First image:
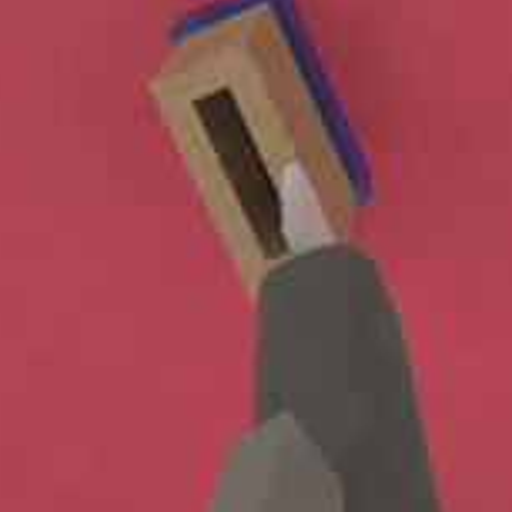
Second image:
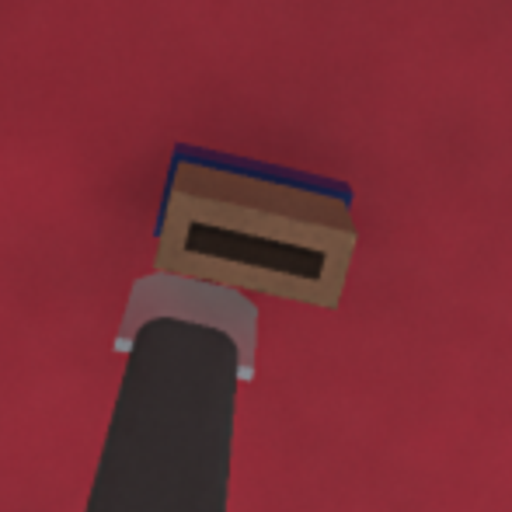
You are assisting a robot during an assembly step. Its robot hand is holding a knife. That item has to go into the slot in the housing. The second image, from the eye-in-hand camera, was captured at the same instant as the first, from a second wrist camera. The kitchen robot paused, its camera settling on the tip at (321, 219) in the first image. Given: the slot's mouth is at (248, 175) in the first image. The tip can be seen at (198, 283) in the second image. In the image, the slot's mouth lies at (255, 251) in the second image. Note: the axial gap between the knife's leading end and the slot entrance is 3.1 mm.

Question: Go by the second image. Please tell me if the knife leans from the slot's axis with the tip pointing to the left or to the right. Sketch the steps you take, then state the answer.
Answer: Tip at (198, 283)
50 mm back along its center line: (174, 409)
If it were straight, that would be at (187, 381)
The difference has a component of 13.8 px to the left
At about 7.66 px/mm, that's 13.8 / 7.66 = 1.8 mm
Its tail end leans asin(1.8 / 50) = 2° that way, so its tip points to the right
=> right
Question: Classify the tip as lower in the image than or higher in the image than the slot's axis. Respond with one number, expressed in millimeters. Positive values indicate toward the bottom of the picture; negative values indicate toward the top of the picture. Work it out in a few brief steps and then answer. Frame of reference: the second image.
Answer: Tip at (198, 283), slot at (255, 251)
Gap along the axis ≈ 3.1 mm
Pushed straight in, it lands at (198, 278)
Its miss has a component of 26.5 px toward the bottom of the picture
Scale that way ≈ 5.71 px/mm
Offset = 26.5 / 5.71 = 4.6 mm
=> 4.6
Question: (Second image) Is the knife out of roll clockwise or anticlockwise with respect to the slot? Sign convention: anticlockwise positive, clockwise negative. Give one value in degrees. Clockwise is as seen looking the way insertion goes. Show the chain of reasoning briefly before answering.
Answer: Across its tip, its midline runs from (160, 274) to (235, 291)
Matched to the slot, that would run from (160, 274) to (235, 291)
So it's rolled about 0°
=> 0
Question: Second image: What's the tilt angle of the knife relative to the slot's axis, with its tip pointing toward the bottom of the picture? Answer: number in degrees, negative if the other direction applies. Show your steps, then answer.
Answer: Tip at (198, 283)
50 mm back along its center line: (174, 409)
If it were straight, that would be at (187, 381)
The difference has a component of 28.0 px toward the bottom of the picture
At about 7.21 px/mm, that's 28.0 / 7.21 = 3.9 mm
Its tail end leans asin(3.9 / 50) = 4° that way, so its tip points toward the top of the picture
=> -4
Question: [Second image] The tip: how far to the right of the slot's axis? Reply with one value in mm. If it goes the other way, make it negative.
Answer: -9.6
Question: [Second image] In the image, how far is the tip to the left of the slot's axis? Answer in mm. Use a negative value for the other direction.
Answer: 9.6
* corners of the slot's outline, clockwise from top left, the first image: (191, 101), (228, 85), (303, 247), (267, 262)
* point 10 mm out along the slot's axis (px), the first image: (239, 198)
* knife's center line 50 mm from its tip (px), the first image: (334, 372)
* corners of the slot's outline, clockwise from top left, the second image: (190, 220), (326, 252), (318, 281), (183, 250)
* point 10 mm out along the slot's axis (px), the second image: (256, 265)
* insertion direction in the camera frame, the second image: [-0.04, -0.44, 0.90]
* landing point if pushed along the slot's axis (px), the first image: (322, 211)
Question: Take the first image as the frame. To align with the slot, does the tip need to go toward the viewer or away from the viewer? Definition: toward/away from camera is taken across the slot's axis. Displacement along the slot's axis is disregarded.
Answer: toward
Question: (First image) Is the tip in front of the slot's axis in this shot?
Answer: no
